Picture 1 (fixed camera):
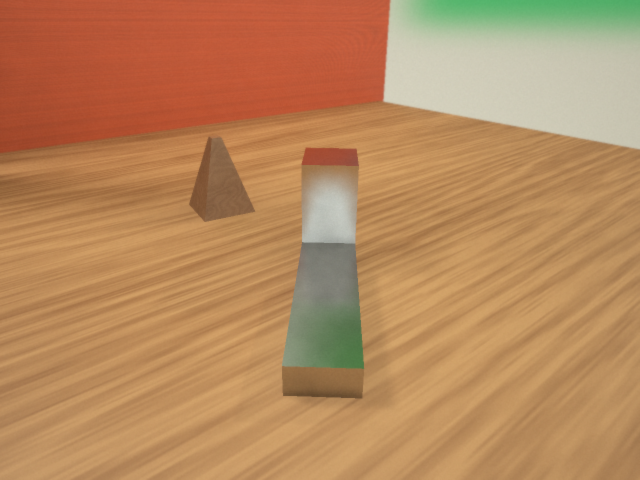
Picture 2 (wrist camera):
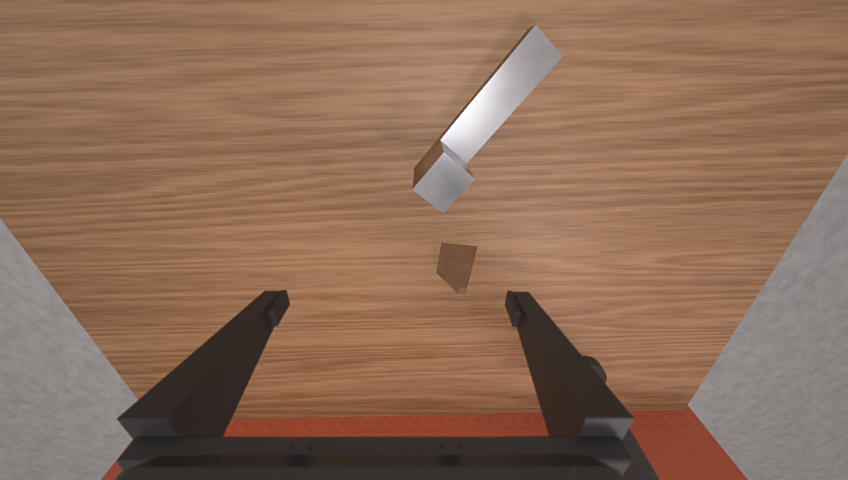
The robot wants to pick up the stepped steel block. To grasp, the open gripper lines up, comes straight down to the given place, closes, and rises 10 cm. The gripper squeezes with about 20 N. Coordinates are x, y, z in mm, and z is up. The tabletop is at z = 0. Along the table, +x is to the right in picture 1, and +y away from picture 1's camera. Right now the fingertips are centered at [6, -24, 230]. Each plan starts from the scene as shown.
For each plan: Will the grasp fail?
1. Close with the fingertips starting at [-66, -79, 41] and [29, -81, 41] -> Yes
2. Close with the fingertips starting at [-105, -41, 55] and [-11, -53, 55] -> Yes
